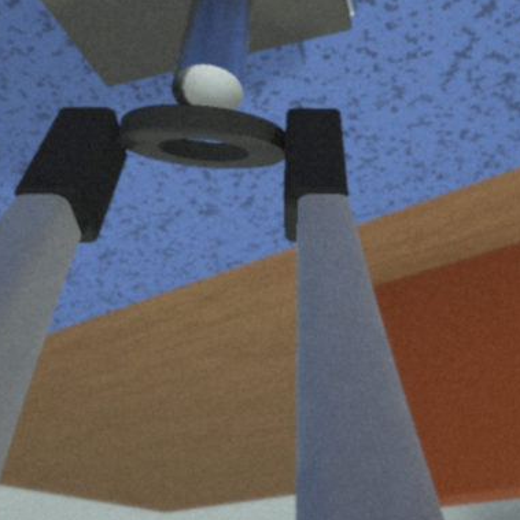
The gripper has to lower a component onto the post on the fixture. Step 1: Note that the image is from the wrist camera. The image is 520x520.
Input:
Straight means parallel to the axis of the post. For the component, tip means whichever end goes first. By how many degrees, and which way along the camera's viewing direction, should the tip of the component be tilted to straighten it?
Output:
27° away from the camera
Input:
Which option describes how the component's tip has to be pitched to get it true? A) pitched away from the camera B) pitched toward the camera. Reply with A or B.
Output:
A
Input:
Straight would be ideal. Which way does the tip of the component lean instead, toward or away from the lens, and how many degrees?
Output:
Toward the lens, 27°
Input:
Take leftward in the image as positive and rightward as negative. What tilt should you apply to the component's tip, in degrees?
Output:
-3°
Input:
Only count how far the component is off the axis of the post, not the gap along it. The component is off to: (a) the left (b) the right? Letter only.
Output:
b
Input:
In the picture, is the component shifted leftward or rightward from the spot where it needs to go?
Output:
It's shifted rightward.
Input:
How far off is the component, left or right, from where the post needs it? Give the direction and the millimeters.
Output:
1 mm right
